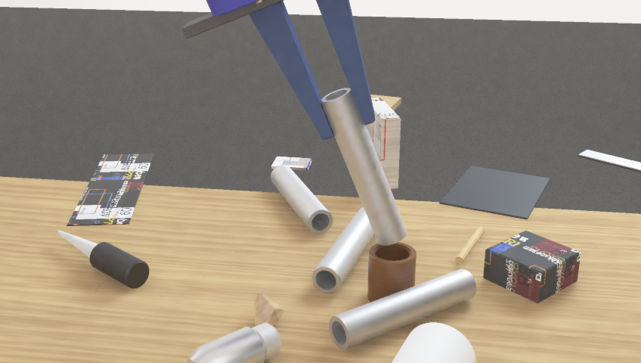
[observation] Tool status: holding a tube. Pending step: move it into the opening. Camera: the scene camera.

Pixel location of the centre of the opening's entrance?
(392, 251)

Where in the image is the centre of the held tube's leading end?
(392, 236)

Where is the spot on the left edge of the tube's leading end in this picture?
(377, 241)

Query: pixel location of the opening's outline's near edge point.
(392, 259)

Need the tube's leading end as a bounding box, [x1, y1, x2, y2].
[377, 228, 407, 245]

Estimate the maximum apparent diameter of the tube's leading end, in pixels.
31

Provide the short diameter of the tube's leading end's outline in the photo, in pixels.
14

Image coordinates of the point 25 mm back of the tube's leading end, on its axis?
(378, 201)

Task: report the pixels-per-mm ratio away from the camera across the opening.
0.8

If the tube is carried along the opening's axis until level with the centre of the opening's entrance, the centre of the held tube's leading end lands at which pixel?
(392, 245)

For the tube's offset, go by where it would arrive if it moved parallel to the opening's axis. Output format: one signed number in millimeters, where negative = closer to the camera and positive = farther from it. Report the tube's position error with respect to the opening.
8.2

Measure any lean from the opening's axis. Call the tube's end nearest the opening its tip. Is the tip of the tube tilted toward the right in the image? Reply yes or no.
yes

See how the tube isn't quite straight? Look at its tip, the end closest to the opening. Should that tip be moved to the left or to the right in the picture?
Left
